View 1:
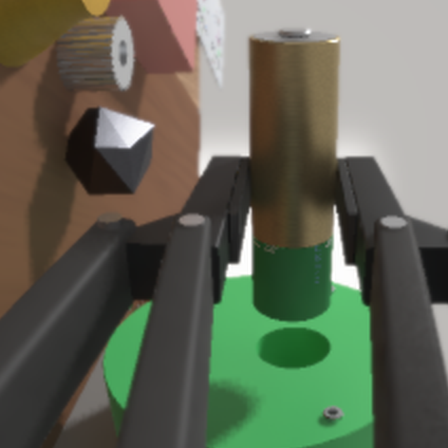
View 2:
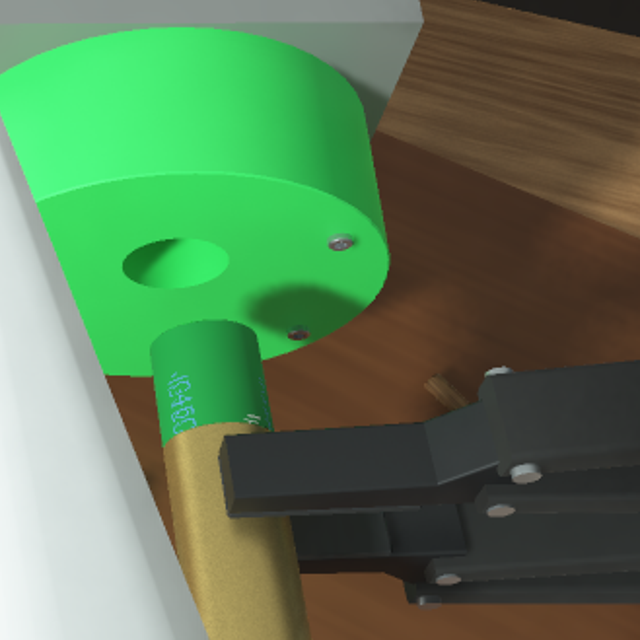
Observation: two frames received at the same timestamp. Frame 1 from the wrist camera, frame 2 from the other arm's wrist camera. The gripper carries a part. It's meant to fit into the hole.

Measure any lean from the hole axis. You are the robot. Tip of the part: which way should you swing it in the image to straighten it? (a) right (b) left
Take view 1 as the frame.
a

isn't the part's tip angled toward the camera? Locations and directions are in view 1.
no

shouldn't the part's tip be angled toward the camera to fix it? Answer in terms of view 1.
yes

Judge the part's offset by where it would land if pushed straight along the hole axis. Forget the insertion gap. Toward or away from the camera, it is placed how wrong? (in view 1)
Too much toward the camera

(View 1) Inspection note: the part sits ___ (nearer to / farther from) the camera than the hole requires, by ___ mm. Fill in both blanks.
Nearer to, 4.0 mm

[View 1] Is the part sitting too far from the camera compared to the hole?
No
